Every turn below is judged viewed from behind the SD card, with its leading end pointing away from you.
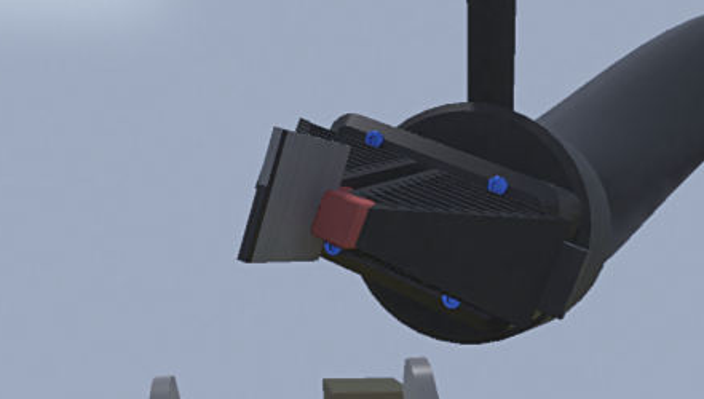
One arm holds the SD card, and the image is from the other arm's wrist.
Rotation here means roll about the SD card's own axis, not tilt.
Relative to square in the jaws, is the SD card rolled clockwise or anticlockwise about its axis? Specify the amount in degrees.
5° clockwise
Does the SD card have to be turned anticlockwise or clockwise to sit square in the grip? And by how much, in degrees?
5° anticlockwise
